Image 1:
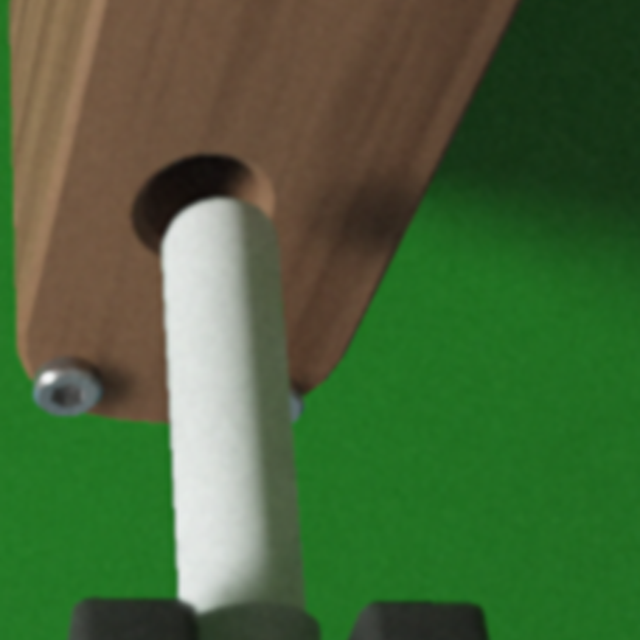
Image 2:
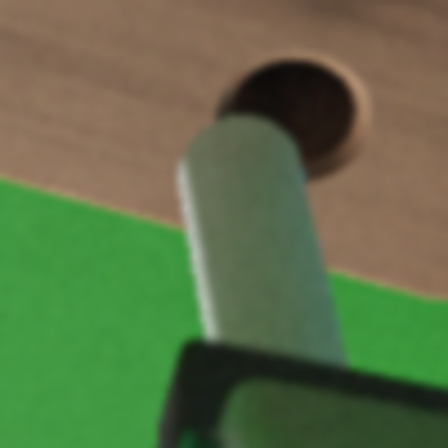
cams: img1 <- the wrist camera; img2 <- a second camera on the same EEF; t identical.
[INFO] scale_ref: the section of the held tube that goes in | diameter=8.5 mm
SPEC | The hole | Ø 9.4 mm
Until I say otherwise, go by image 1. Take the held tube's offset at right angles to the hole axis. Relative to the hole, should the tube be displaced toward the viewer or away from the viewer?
Away from the viewer
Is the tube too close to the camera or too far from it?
Too close
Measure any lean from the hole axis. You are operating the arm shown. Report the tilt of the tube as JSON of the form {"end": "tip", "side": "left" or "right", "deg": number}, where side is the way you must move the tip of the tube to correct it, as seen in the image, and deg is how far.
{"end": "tip", "side": "left", "deg": 2}
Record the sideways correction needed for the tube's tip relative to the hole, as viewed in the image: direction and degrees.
Left, 2°
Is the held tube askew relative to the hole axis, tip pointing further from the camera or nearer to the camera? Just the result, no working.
nearer
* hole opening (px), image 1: (202, 210)
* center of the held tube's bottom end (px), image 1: (219, 233)
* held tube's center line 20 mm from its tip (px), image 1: (233, 462)
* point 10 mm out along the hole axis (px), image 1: (211, 303)
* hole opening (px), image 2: (294, 119)
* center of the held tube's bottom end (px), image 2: (237, 161)
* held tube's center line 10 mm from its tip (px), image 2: (255, 247)
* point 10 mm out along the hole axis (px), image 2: (297, 197)
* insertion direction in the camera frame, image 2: [-0.03, -0.58, 0.82]
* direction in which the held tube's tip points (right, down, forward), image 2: [-0.15, -0.60, 0.79]
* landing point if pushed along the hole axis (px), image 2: (237, 106)
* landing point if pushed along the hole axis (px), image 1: (213, 167)
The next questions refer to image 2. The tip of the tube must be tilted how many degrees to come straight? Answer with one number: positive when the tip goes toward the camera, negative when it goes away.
-2°
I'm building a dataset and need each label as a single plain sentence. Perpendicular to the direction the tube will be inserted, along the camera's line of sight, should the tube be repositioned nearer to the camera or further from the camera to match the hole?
It should be repositioned further from the camera.
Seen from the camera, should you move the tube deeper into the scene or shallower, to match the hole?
Deeper
